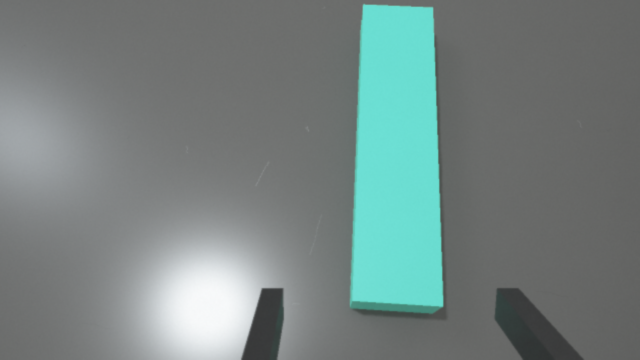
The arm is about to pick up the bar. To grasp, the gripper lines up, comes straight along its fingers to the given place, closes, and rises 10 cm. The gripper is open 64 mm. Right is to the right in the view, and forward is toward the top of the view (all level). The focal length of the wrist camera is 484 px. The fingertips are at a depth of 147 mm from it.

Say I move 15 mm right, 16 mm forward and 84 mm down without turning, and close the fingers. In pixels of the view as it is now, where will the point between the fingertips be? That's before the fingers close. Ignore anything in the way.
[396, 295]

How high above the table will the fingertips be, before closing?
32 mm

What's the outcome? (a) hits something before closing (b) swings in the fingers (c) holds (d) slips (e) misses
e

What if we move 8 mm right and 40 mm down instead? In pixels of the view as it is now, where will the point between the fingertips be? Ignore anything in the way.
[398, 318]

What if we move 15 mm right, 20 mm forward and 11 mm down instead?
[425, 248]
